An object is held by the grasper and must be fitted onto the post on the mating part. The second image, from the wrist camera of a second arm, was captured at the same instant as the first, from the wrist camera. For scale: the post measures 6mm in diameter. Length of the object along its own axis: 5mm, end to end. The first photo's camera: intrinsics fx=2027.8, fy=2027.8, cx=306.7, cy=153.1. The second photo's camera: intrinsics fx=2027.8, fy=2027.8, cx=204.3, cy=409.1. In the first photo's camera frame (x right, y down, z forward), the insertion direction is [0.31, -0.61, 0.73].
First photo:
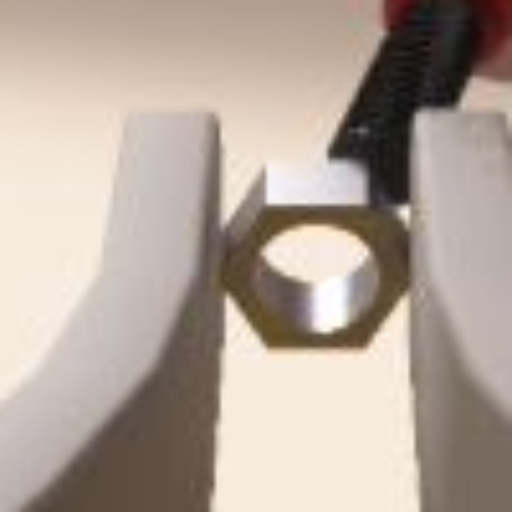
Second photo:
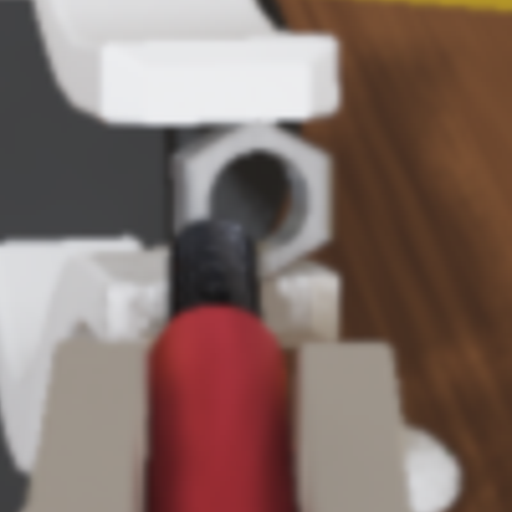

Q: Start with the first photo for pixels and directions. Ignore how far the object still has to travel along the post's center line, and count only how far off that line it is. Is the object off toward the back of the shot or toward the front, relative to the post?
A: Toward the back
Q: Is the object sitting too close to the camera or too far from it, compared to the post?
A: Too far
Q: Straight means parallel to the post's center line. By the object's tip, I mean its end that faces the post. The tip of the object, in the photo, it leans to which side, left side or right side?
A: left
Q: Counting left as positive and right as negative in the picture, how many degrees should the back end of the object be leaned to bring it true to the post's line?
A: 13°
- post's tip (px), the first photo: (373, 172)
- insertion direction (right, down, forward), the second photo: [0.01, 0.50, -0.87]
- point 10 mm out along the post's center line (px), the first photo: (319, 286)
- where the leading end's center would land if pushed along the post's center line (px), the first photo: (329, 204)
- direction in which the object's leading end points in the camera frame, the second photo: [0.19, 0.20, -0.96]
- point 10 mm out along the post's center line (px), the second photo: (210, 193)
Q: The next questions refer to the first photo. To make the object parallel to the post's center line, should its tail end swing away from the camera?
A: yes
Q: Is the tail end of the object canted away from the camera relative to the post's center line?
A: no
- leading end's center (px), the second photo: (259, 202)
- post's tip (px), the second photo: (212, 256)
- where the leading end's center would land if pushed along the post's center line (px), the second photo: (260, 217)
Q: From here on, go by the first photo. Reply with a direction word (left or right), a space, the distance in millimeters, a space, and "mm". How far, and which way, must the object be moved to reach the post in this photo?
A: right 1.5 mm
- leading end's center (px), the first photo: (316, 231)
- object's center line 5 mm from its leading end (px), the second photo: (243, 194)
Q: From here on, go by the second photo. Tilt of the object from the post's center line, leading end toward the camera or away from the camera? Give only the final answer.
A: toward
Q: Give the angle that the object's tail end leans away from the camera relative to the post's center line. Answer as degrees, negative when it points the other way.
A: +18
